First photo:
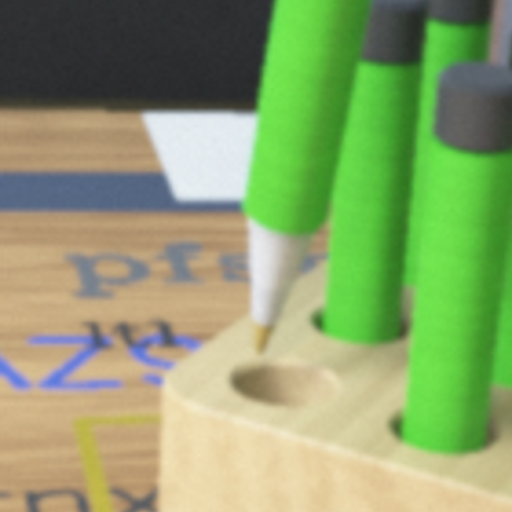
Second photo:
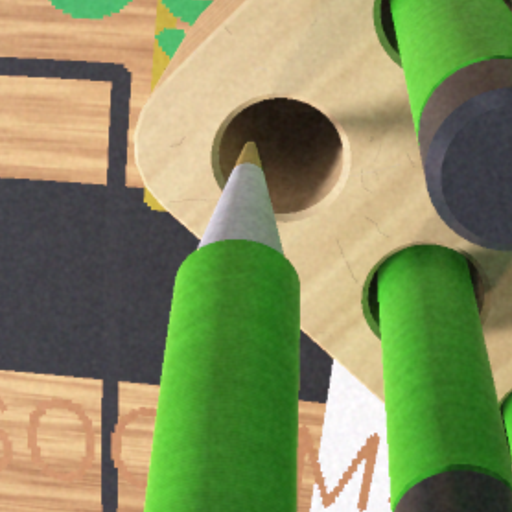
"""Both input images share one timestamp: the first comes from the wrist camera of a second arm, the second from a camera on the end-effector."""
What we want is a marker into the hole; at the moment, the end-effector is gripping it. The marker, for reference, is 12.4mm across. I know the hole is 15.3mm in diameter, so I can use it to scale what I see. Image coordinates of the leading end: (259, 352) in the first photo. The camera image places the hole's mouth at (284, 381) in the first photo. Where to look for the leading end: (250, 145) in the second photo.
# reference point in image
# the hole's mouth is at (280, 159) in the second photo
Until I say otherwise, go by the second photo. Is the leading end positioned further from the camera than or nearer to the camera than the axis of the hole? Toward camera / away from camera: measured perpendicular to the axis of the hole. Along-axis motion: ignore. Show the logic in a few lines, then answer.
The second photo: leading end at (250, 145), hole at (280, 159)
The first photo: leading end at (259, 352), hole at (284, 381)
Let g be the gap along the axis, d the offset away from the second photo's camera, and s the offset to the right in the second photo
s ≈ -3.8 mm
In the second photo it looks -1.1 mm out along the axis: 0.34 g + 0.94 d + 0.04 s = -1.1
In the first photo it looks 4.2 mm out along the axis: 0.9 g - 0.43 d + 0.06 s = 4.2
Solving: g = 3.8 mm, d = -2.4 mm
Final answer: Nearer
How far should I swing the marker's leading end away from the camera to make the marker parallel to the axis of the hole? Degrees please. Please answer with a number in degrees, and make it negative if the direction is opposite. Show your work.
If it were straight, the marker would be seen about 19° from end-on
It's seen about 33° from end-on
Its rear end leans 33 - 19 = 14° further from the camera, so its leading end points nearer to the camera
Final answer: 14
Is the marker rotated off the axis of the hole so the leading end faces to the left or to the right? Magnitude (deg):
4° left
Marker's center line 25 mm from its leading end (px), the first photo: (284, 217)
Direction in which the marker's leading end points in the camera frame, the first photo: [-0.23, 0.74, 0.63]
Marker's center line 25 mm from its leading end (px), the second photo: (238, 280)
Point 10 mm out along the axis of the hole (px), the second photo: (276, 188)
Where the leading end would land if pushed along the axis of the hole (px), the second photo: (253, 135)
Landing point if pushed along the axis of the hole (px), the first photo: (257, 374)
